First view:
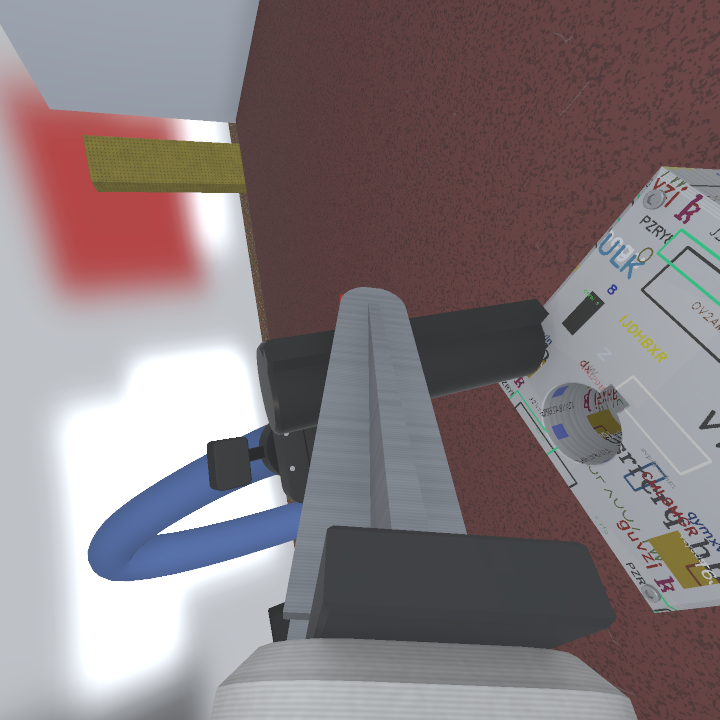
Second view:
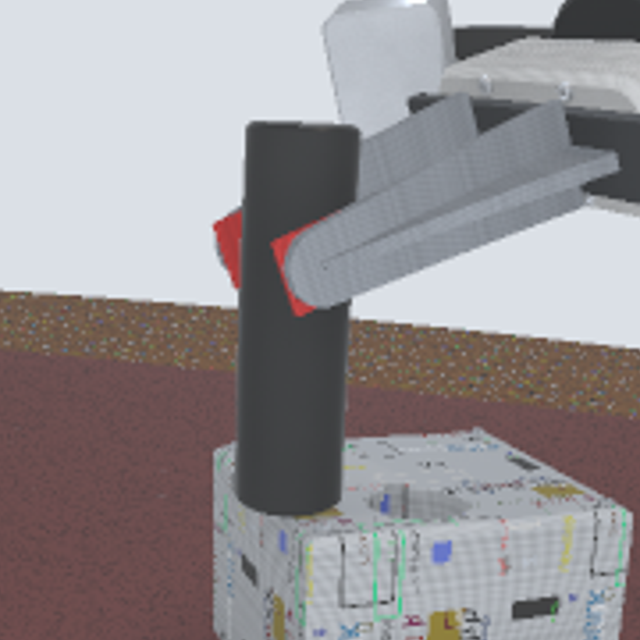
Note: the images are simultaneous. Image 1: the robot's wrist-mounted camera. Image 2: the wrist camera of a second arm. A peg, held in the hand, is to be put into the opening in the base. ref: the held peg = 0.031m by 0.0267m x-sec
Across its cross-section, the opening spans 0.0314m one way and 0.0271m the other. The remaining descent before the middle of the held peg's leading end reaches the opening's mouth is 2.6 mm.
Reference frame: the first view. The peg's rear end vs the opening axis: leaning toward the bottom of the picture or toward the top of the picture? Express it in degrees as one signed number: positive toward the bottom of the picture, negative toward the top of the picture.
0
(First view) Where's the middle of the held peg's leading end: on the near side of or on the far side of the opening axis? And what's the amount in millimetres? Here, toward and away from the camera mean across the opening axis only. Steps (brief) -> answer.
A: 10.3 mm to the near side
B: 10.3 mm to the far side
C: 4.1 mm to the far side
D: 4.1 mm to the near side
The first view: leading end at (517, 340), opening at (577, 423)
The second view: leading end at (288, 498), opening at (417, 502)
Let g be the gap along the axis, d the offset away from the first view's camera, and s the offset downward in the first view
s ≈ -32.5 mm
In the first view it looks 5.2 mm out along the axis: 0.65 g + 0.75 d + 0.13 s = 5.2
In the second view it looks -1.0 mm out along the axis: 0.95 g - 0.31 d + 0.01 s = -1.0
Solving: g = 2.6 mm, d = 10.3 mm
Answer: B
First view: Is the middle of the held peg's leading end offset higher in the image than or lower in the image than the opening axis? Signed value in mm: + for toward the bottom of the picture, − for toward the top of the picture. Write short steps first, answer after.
Leading end at (517, 340), opening at (577, 423)
Gap along the axis ≈ 2.6 mm
Pushed straight in, it lands at (522, 339)
Its miss has a component of 95.4 px toward the top of the picture
Scale that way ≈ 2.94 px/mm
Offset = 95.4 / 2.94 = 32.4 mm
Answer: -32.4
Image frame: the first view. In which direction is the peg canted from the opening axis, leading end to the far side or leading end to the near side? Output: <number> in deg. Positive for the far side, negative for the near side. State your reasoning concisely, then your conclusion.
If it were straight, the peg would be seen about 44° from end-on
It's seen about 47° from end-on
Its rear end leans 47 - 44 = 3° to the far side, so its leading end points to the near side
Answer: -3
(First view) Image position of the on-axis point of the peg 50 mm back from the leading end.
(395, 364)
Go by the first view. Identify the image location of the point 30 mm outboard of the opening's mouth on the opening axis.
(508, 445)
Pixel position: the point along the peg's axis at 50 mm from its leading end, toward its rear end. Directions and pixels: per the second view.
(294, 300)
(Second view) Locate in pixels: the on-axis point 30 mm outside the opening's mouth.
(424, 388)
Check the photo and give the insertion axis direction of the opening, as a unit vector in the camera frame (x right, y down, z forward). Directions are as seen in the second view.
[-0.08, 0.95, 0.30]
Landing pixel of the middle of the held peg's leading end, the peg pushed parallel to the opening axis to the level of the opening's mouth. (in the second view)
(288, 508)
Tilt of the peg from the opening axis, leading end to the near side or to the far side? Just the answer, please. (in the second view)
far side
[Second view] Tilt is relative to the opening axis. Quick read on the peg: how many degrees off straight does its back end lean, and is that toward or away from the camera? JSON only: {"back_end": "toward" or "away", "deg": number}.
{"back_end": "toward", "deg": 3}
